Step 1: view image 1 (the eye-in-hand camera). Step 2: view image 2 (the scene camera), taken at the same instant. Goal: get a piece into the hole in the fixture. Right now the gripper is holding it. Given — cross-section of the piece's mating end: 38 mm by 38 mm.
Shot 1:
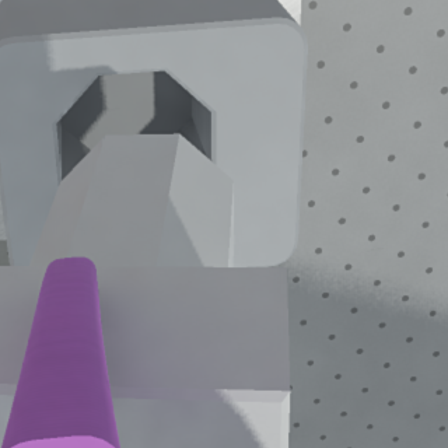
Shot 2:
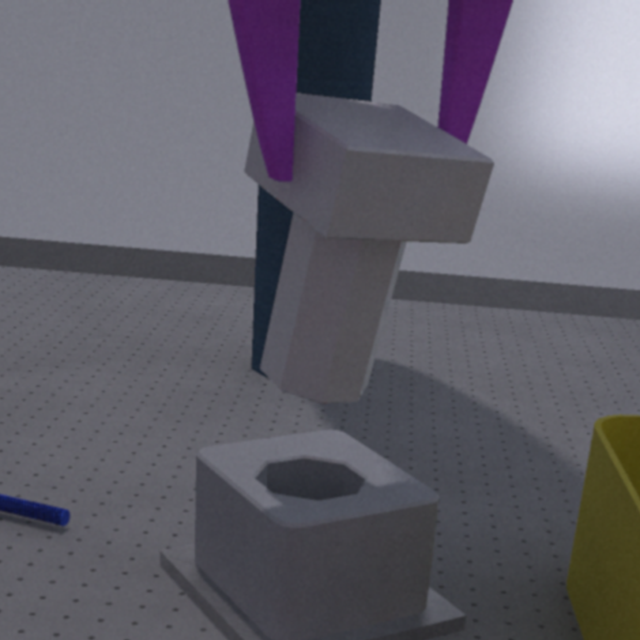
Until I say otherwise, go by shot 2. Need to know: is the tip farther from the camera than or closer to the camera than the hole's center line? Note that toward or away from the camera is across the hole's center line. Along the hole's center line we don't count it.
closer
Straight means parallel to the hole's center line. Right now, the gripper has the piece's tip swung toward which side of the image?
Left
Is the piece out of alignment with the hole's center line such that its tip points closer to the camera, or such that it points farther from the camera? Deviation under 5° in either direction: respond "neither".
farther
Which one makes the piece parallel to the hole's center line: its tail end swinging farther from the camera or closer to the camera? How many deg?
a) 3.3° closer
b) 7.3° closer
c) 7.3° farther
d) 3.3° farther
c
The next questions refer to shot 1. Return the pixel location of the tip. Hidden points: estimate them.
[148, 210]
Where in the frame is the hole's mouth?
[135, 149]
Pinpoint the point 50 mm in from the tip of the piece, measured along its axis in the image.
[119, 349]
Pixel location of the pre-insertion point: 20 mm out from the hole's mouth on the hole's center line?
[141, 180]
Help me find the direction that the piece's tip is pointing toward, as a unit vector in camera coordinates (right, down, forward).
[0.13, -0.59, 0.80]
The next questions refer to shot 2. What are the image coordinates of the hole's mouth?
[310, 476]
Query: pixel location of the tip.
[313, 379]
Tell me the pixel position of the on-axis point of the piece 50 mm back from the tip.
[345, 251]
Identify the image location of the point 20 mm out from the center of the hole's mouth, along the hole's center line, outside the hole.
[314, 428]
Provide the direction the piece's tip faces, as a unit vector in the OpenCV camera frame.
[-0.23, 0.82, 0.52]
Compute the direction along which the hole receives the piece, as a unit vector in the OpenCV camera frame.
[-0.07, 0.90, 0.42]
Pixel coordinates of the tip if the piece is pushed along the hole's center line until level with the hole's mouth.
[307, 477]
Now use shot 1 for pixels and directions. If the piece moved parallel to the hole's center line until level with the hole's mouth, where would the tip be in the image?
[135, 144]
